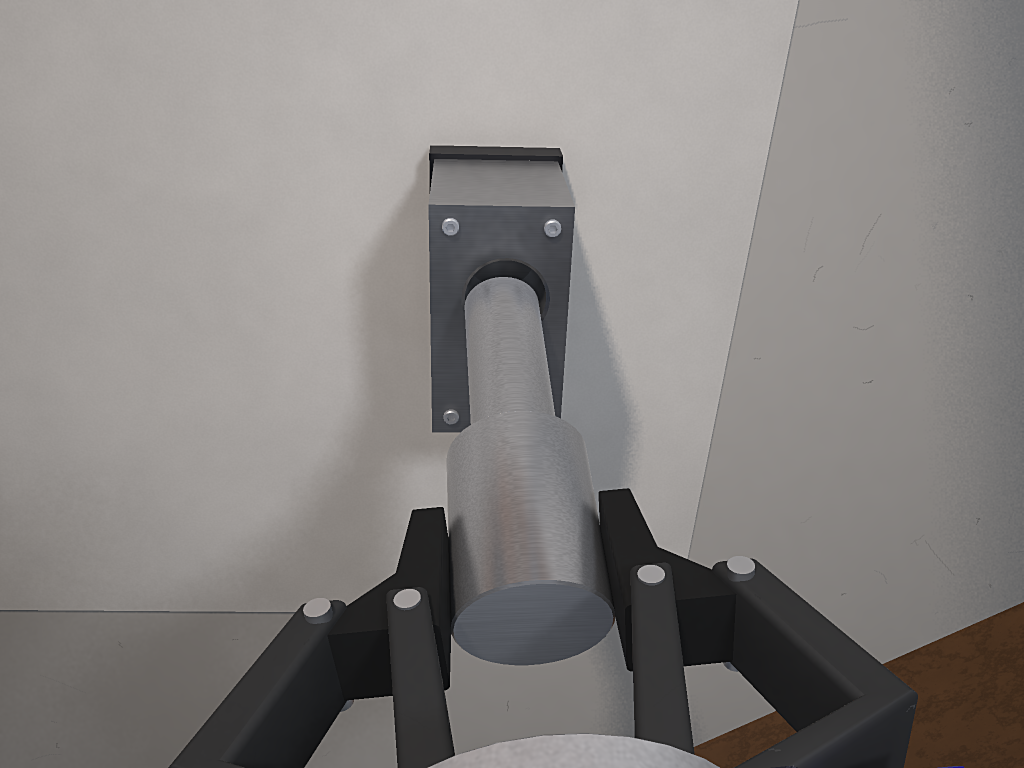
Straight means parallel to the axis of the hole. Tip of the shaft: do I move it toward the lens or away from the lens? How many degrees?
Away from the lens, 17°

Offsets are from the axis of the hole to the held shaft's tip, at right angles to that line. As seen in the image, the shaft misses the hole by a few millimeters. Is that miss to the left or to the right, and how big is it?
To the left, 1.2 mm
